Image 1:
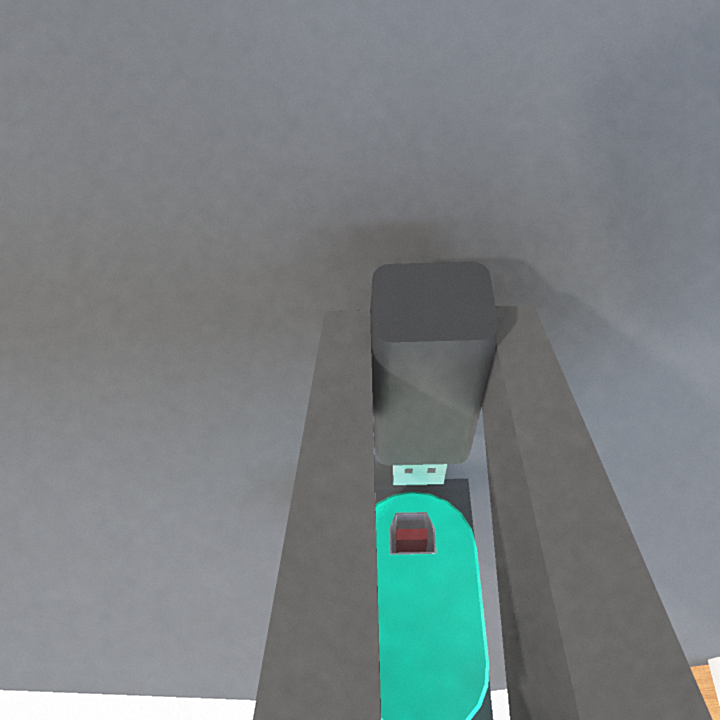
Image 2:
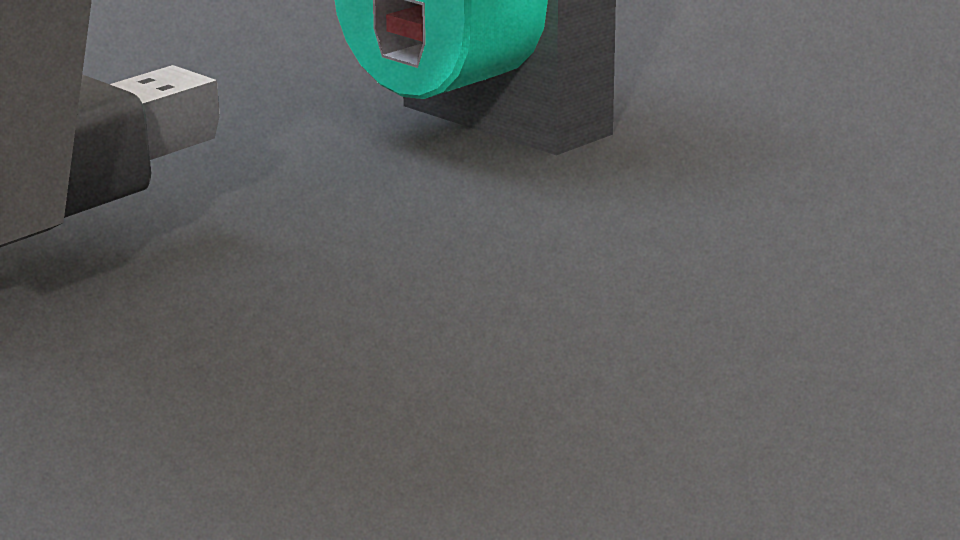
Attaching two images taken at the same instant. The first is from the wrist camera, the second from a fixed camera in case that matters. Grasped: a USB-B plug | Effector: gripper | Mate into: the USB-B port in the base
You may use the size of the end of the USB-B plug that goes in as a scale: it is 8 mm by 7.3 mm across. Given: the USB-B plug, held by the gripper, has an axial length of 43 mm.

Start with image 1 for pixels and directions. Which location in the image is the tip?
(417, 464)
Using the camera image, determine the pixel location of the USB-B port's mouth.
(412, 533)
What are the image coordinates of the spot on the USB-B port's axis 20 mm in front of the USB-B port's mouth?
(415, 499)
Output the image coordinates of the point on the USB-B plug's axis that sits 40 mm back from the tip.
(431, 318)
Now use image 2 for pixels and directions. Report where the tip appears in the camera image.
(198, 102)
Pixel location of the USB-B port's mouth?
(399, 29)
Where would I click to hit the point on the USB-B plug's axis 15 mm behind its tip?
(90, 136)
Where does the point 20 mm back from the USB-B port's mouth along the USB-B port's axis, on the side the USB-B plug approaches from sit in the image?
(276, 64)
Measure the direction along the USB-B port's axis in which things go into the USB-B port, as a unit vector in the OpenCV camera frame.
[0.70, -0.29, 0.66]
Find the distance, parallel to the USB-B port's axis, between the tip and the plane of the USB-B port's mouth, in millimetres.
31.8 mm
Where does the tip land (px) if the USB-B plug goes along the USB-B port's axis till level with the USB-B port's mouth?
(400, 42)
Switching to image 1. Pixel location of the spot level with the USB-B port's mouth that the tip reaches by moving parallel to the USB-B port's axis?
(411, 524)
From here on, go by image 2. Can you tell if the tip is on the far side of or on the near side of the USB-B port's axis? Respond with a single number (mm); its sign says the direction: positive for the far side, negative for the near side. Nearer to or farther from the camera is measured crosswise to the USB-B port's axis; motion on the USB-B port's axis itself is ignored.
0.6
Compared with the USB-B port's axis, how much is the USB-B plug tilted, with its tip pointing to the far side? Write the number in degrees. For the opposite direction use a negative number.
-0.8
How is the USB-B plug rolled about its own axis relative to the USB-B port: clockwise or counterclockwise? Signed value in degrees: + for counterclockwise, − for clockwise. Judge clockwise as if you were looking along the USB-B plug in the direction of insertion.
0.0
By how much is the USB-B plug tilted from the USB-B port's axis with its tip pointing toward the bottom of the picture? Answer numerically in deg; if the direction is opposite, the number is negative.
-1.1
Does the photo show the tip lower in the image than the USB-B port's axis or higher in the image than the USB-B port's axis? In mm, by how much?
Lower, 1.7 mm
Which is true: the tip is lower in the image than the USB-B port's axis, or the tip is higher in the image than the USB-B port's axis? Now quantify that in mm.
Lower, 1.7 mm
